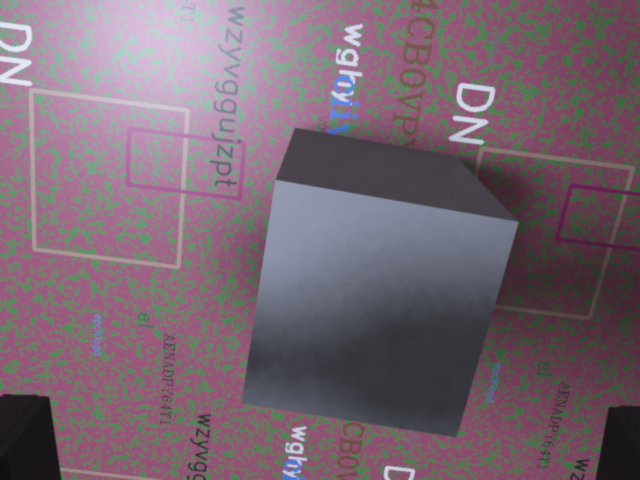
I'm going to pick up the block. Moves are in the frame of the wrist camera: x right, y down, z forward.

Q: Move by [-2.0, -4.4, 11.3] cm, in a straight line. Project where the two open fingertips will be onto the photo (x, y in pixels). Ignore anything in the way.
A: [129, 225] and [408, 229]

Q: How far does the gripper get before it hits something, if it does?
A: About 5.1 cm
